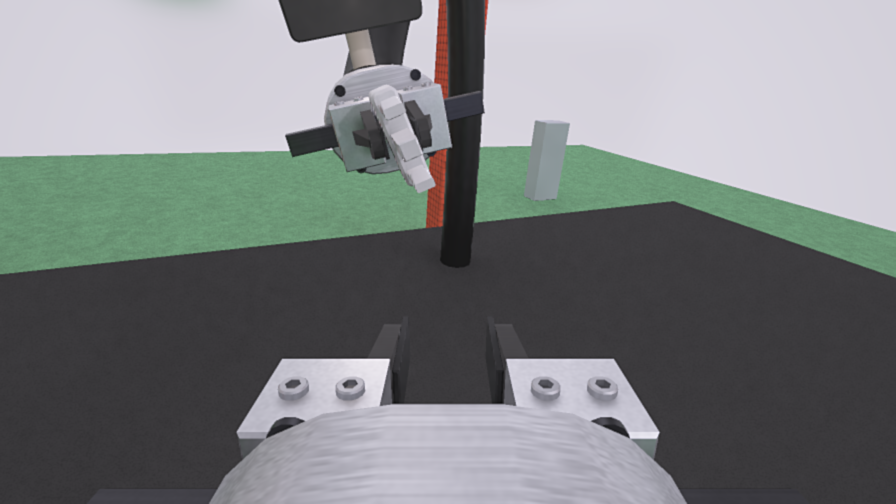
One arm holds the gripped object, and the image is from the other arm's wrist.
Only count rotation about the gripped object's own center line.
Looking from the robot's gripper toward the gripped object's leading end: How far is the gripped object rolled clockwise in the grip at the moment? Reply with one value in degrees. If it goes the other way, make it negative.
10
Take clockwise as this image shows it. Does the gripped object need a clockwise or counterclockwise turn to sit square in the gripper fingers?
Clockwise
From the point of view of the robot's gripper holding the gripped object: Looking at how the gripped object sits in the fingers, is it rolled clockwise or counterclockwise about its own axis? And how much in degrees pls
Clockwise, 10°
